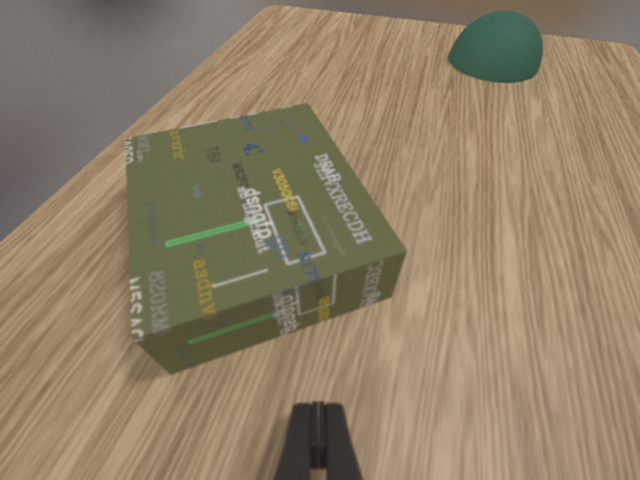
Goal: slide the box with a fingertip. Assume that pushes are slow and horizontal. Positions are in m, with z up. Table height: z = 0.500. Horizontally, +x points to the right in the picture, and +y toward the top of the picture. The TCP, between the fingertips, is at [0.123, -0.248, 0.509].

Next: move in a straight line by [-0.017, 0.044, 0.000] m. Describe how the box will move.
It slides along with almost no turn.
